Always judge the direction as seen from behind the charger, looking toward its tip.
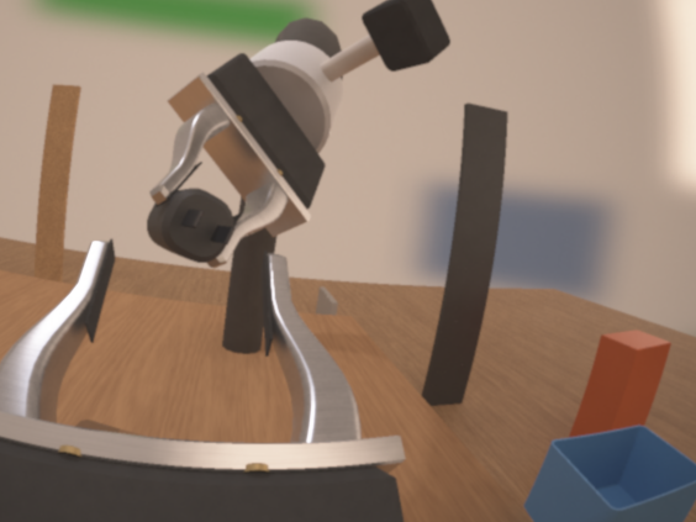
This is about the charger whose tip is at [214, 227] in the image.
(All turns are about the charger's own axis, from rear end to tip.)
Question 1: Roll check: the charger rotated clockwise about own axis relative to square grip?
Yes
